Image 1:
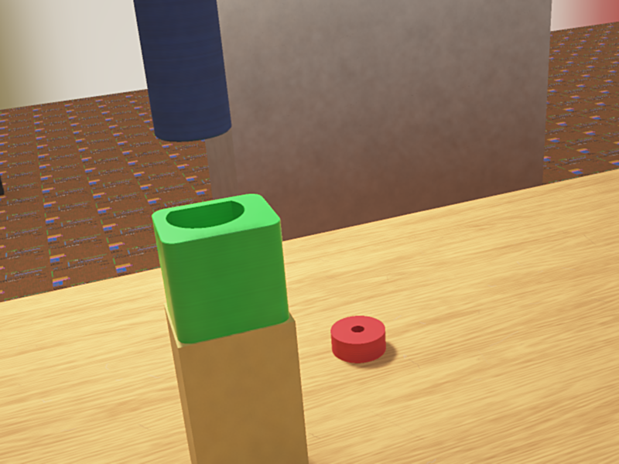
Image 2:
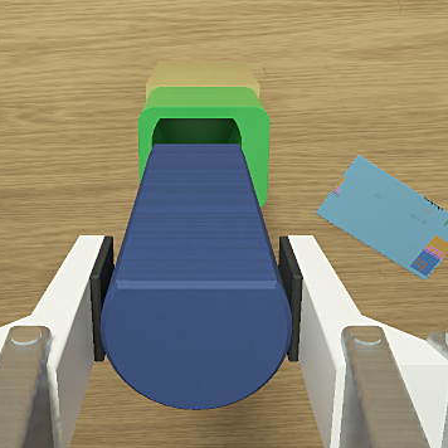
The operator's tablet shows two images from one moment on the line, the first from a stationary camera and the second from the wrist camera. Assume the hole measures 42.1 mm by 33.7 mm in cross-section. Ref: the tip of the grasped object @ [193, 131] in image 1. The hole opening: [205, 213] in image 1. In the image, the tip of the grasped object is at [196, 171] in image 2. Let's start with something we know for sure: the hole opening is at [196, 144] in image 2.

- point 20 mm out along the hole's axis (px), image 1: [200, 177]
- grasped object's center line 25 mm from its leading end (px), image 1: [186, 83]
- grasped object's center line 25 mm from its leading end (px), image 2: [196, 192]
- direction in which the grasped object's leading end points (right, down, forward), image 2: [0.00, -0.27, 0.96]
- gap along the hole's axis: 44 mm
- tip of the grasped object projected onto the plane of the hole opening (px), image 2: [196, 141]
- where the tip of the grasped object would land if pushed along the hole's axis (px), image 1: [204, 212]
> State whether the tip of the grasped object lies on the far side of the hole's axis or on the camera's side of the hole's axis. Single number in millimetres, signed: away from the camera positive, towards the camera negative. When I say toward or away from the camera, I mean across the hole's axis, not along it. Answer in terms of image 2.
-1
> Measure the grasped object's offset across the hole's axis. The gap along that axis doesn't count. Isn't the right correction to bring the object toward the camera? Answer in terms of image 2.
No
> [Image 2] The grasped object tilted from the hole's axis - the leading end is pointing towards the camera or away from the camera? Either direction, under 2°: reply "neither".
neither
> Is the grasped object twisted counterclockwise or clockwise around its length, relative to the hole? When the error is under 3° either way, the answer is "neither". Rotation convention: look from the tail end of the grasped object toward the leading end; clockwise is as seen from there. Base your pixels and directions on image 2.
neither
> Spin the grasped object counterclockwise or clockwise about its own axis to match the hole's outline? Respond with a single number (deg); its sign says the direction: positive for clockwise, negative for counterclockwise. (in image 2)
0
